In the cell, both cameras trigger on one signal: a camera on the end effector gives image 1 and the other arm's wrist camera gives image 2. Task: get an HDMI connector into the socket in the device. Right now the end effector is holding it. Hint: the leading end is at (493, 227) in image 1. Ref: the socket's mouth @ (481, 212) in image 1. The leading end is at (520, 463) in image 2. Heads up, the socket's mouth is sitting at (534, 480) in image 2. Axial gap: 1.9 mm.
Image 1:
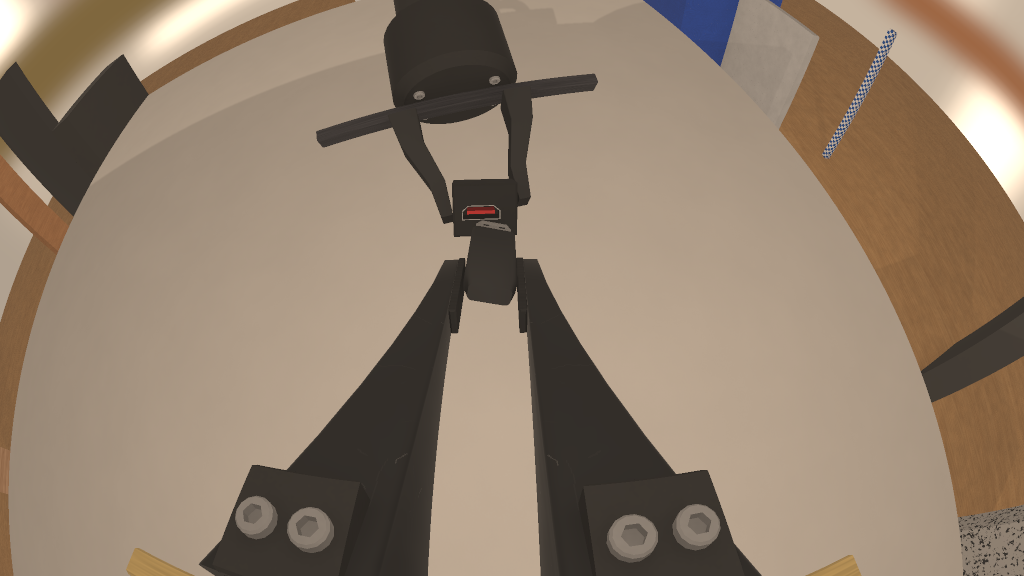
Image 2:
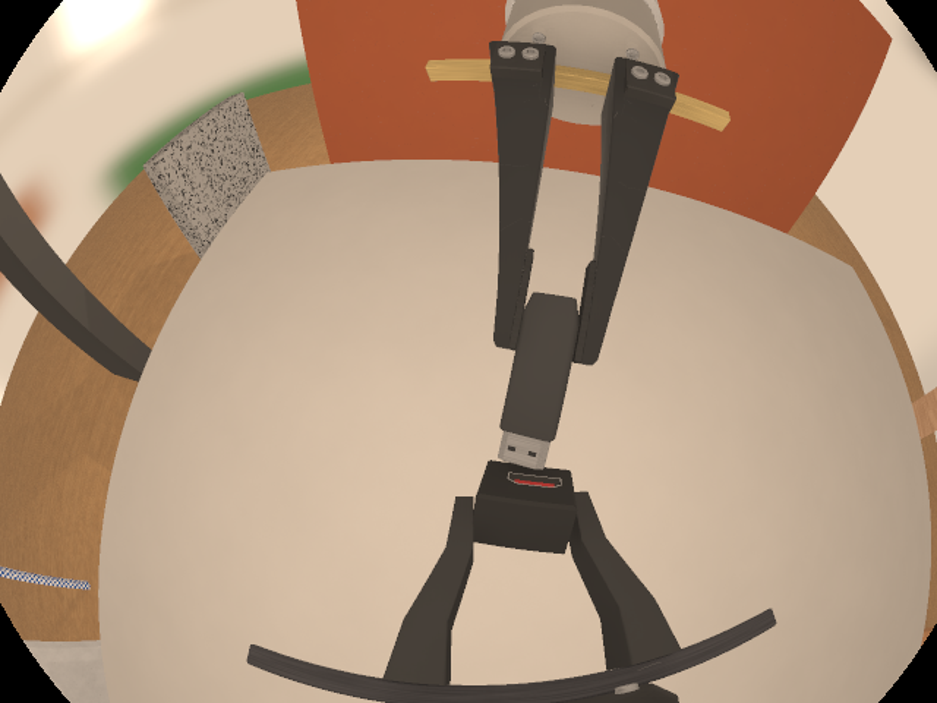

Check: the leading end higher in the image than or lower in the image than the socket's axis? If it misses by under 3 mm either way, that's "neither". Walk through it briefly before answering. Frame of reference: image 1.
Leading end at (493, 227), socket at (481, 212)
Gap along the axis ≈ 1.9 mm
Pushed straight in, it lands at (493, 226)
Its miss has a component of 14.1 px toward the bottom of the picture
Scale that way ≈ 2.44 px/mm
Offset = 14.1 / 2.44 = 5.8 mm
=> Lower
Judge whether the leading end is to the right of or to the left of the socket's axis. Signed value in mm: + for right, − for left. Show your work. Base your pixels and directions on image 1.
Leading end at (493, 227), socket at (481, 212)
Gap along the axis ≈ 1.9 mm
Pushed straight in, it lands at (493, 226)
Its miss has a component of 11.8 px right
Scale that way ≈ 2.5 px/mm
Offset = 11.8 / 2.5 = 4.7 mm
=> 4.7
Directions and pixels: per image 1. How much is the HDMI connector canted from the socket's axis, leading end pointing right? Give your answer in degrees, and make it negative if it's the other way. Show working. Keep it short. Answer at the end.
Leading end at (493, 227)
30 mm back along its center line: (491, 263)
If it were straight, that would be at (498, 248)
The difference has a component of 7.5 px left
At about 3.05 px/mm, that's 7.5 / 3.05 = 2.5 mm
Its back end leans asin(2.5 / 30) = 5° that way, so its leading end points right
=> 5
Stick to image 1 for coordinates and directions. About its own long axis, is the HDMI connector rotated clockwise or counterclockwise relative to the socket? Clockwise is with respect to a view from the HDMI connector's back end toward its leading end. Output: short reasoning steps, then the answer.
Across its leading end, its midline runs from (476, 224) to (510, 230)
Matched to the socket, that would run from (475, 227) to (511, 227)
So it's rolled about 11° clockwise
=> Clockwise
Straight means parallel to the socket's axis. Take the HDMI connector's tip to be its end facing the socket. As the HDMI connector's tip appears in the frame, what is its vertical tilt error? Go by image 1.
Tip tilted up
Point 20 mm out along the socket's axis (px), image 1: (482, 223)
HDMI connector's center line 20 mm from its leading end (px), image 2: (535, 397)
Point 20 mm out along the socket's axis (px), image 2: (545, 413)
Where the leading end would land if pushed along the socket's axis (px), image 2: (519, 469)
